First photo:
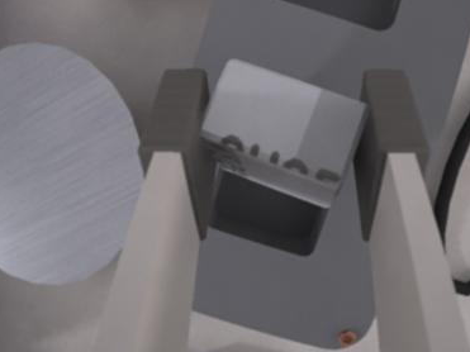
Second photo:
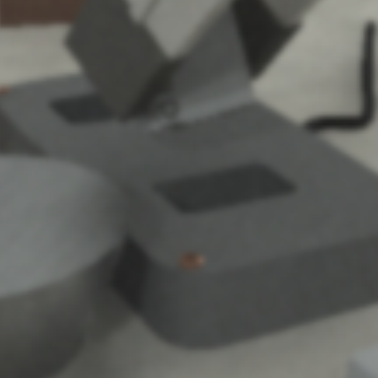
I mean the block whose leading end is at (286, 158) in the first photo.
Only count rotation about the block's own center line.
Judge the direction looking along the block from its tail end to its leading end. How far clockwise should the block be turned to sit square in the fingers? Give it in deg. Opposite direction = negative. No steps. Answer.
-21

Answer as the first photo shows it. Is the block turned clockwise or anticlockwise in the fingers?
Clockwise

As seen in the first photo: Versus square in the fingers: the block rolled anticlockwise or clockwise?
Clockwise

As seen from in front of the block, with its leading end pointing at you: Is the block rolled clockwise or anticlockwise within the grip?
Anticlockwise
